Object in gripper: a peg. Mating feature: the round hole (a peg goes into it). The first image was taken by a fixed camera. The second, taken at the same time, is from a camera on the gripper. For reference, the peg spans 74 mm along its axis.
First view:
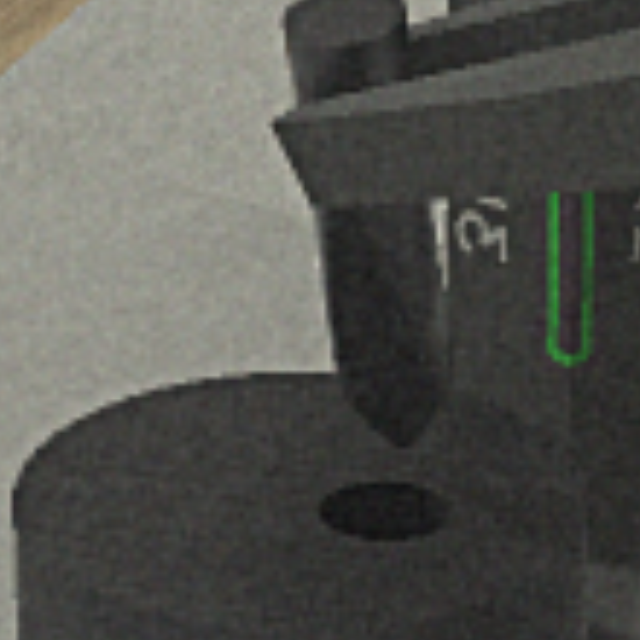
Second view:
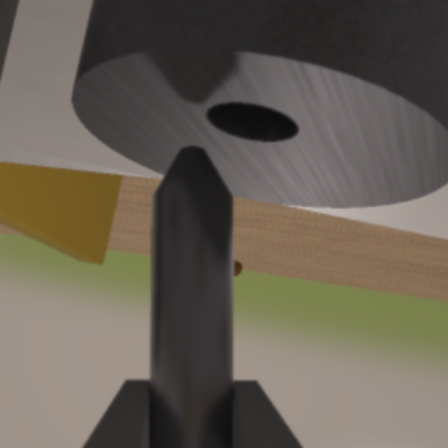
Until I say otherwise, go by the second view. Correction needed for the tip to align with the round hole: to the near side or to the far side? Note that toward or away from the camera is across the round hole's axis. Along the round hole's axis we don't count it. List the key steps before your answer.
The second view: tip at (192, 150), round hole at (252, 123)
The first view: tip at (403, 437), round hole at (384, 510)
Let g be the gap along the axis, d the offset away from the second view's camera, and s the offset to the right in the second view
s ≈ -11.3 mm
In the second view it looks 7.8 mm out along the axis: 0.93 g + 0.37 d + 0.02 s = 7.8
In the first view it looks 2.9 mm across the axis (right is positive): -0.8 d - 0.6 s = 2.9
Solving: g = 6.7 mm, d = 4.9 mm
So: near side

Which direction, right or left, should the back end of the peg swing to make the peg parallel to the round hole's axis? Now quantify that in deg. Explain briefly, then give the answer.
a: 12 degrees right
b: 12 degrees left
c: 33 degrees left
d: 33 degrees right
Tip at (192, 150)
50 mm back along its center line: (191, 379)
If it were straight, that would be at (144, 374)
The difference has a component of 47.0 px right
At about 4.68 px/mm, that's 47.0 / 4.68 = 10.0 mm
Its back end leans asin(10.0 / 50) = 12° that way, so its tip points left
So: b

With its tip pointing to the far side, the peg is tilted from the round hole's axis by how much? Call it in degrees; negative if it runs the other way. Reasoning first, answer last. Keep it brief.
If it were straight, the peg would be seen about 71° from end-on
It's seen about 71° from end-on
Its back end leans 71 - 71 = 0°
So: 0

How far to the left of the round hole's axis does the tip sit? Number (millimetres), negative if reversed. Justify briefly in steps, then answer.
Tip at (192, 150), round hole at (252, 123)
Gap along the axis ≈ 6.6 mm
Pushed straight in, it lands at (198, 121)
Its miss has a component of 52.6 px left
Scale that way ≈ 4.65 px/mm
Offset = 52.6 / 4.65 = 11.3 mm
So: 11.3

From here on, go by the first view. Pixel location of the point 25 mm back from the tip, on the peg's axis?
(384, 301)

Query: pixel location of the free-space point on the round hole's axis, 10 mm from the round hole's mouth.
(384, 451)

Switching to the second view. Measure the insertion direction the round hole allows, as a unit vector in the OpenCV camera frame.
[0.21, -0.98, 0.06]

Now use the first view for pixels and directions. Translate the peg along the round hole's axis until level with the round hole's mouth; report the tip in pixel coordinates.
(403, 475)
